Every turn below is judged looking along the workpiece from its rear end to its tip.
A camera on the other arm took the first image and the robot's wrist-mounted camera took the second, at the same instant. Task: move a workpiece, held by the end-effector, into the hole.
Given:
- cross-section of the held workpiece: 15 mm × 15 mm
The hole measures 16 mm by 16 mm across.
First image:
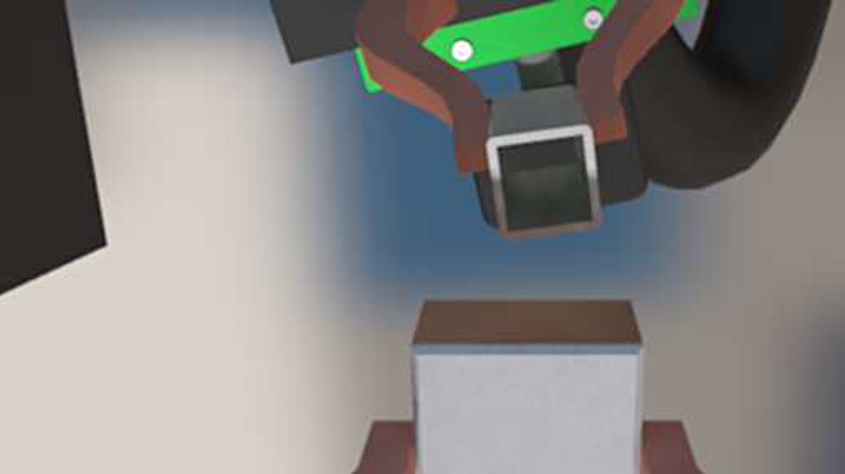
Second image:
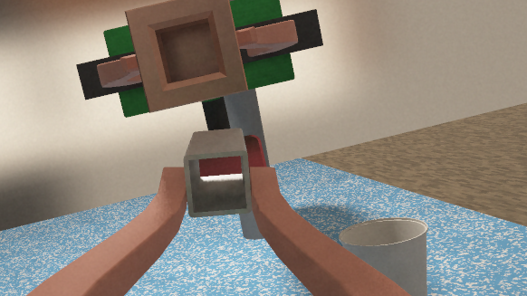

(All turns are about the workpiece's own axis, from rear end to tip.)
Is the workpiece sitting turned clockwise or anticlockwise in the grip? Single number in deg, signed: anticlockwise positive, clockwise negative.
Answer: 5
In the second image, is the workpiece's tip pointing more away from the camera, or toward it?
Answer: away
